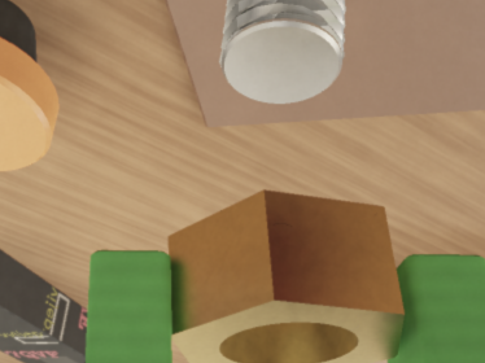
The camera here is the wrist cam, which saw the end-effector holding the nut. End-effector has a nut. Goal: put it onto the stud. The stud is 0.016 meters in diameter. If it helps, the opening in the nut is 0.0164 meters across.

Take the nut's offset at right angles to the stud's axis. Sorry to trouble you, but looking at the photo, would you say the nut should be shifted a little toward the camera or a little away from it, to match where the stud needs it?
toward
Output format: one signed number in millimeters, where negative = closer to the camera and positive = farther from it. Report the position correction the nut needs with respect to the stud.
-10
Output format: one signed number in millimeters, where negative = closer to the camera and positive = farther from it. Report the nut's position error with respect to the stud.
10
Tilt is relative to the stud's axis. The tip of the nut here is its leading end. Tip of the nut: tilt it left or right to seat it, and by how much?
Right by 8.2°
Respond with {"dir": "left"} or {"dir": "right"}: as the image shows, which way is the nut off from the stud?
{"dir": "right"}
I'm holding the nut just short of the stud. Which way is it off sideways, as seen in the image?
Right.
